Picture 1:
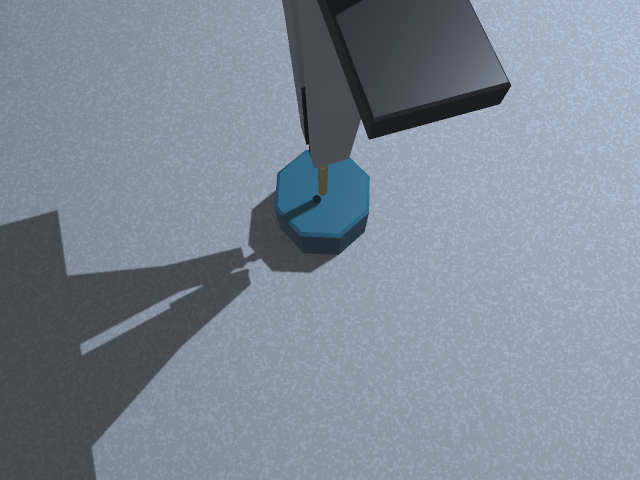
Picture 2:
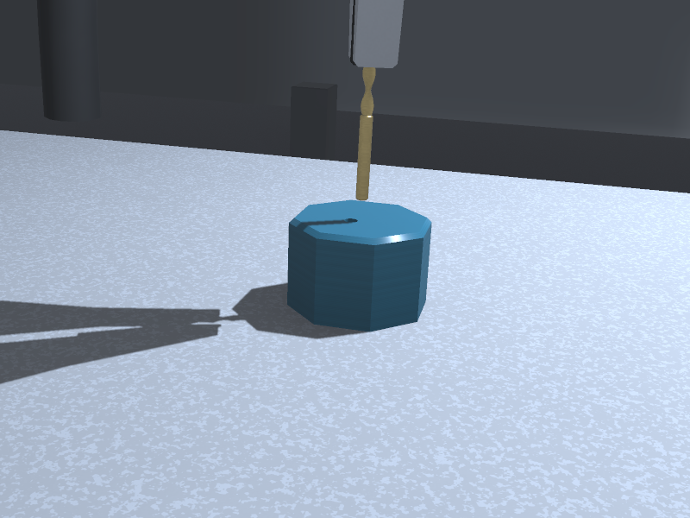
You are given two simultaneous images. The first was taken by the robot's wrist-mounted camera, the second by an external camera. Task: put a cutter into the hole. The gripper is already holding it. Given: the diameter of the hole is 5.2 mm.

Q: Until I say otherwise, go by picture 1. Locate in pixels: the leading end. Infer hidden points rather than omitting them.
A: [323, 192]
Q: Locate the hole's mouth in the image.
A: [316, 199]
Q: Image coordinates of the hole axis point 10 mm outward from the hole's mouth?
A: [316, 192]
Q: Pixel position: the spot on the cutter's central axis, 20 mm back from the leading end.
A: [322, 176]
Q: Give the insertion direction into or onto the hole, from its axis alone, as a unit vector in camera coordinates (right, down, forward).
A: [0.01, 0.30, 0.96]
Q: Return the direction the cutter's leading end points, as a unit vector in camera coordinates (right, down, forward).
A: [0.00, 0.30, 0.95]
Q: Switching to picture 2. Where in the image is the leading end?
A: [361, 199]
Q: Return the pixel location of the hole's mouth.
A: [351, 220]
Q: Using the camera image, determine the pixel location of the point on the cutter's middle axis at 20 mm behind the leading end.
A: [364, 147]
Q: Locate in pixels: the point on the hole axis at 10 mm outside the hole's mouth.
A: [352, 195]
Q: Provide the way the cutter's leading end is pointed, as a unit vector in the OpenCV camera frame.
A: [-0.05, 0.94, 0.32]
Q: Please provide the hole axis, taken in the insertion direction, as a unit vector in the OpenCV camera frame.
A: [-0.04, 0.94, 0.32]
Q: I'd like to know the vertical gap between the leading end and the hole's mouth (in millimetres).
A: 8.6
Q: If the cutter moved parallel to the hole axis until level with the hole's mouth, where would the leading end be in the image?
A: [360, 220]
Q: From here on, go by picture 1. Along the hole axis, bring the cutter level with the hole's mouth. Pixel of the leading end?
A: [323, 198]
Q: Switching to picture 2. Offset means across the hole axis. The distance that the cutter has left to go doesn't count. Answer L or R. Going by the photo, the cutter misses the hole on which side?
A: R
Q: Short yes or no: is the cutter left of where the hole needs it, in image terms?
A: No
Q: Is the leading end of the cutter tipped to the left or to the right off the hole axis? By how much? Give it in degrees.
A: 1 degree left
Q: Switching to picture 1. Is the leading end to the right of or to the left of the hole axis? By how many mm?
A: 3.7 mm right
